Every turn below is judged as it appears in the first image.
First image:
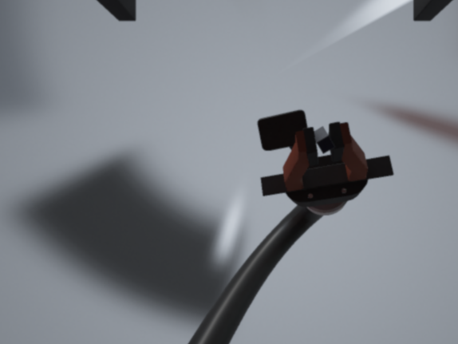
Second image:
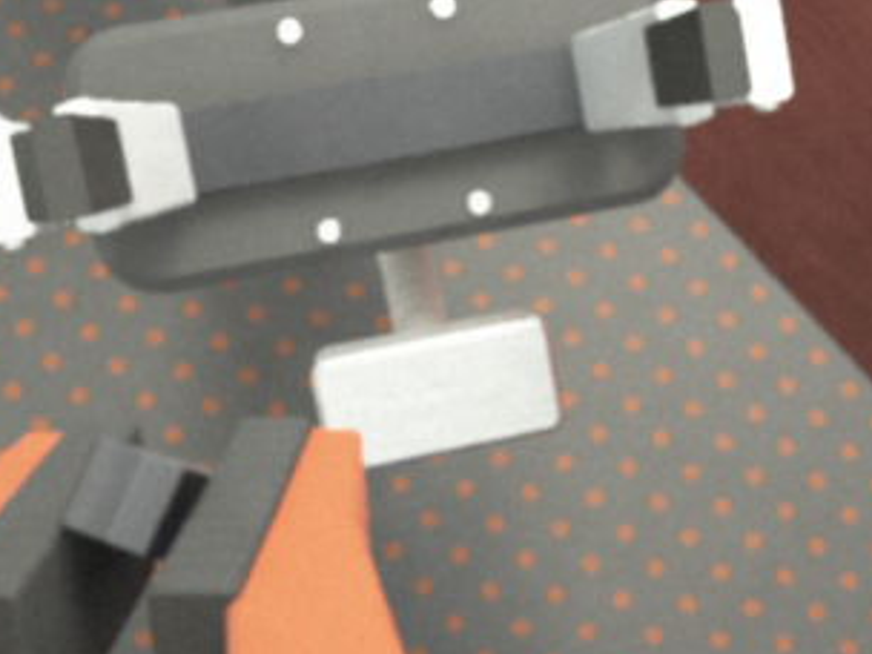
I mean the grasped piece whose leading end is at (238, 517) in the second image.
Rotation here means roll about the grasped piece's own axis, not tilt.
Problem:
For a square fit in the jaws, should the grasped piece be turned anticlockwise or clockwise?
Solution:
clockwise
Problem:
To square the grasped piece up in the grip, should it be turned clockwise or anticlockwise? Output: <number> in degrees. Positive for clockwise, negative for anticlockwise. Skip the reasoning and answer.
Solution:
21
